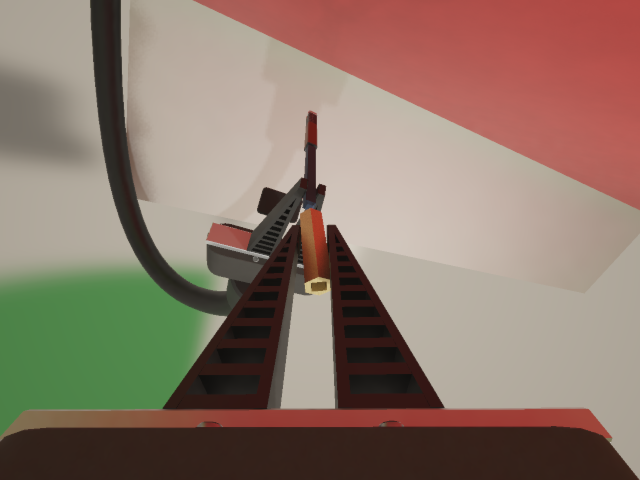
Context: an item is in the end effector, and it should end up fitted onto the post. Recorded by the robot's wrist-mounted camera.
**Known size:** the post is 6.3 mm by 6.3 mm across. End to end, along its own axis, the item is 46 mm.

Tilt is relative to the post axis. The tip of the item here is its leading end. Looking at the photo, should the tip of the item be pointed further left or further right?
It should be pointed further right.

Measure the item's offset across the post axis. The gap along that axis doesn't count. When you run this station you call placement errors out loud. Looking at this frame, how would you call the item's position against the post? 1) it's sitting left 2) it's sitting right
2

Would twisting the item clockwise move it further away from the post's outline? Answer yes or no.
No
